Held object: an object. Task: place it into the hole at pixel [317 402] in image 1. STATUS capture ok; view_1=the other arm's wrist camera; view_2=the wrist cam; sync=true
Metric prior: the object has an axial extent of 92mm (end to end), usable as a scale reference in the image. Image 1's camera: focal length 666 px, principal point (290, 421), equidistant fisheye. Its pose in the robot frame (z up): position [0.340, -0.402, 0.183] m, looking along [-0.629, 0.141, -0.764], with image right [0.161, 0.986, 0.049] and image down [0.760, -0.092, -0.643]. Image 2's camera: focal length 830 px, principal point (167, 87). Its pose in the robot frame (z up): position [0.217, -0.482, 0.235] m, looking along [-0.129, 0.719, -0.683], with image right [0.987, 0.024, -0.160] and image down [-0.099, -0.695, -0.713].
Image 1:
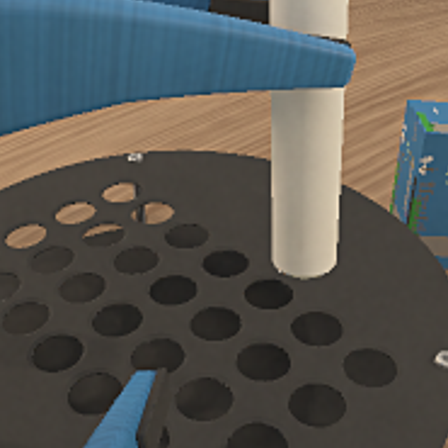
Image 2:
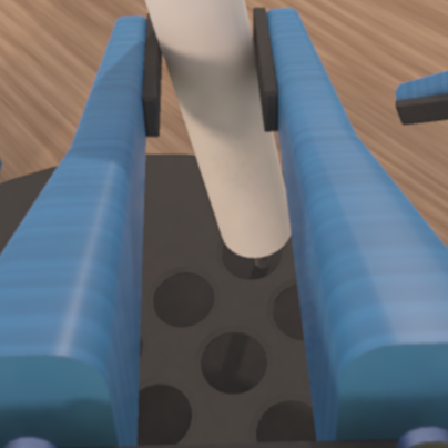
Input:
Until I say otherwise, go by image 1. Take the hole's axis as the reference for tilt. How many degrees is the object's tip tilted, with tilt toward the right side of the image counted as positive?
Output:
3°
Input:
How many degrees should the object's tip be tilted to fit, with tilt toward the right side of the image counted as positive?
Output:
-3°
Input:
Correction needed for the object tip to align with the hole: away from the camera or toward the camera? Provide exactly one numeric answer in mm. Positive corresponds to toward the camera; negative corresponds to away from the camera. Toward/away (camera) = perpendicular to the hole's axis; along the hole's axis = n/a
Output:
7.4
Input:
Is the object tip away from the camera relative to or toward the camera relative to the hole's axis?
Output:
Away
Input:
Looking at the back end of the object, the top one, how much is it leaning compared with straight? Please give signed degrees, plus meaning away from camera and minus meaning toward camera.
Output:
+3°
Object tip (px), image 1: (304, 262)
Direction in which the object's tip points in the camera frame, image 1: [0.00, 0.69, 0.72]
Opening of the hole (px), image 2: (304, 309)
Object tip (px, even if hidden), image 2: (257, 229)
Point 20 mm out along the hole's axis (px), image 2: (301, 265)
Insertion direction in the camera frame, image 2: [0.16, 0.71, 0.68]
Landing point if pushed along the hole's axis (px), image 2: (271, 329)
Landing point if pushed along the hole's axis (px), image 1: (295, 381)
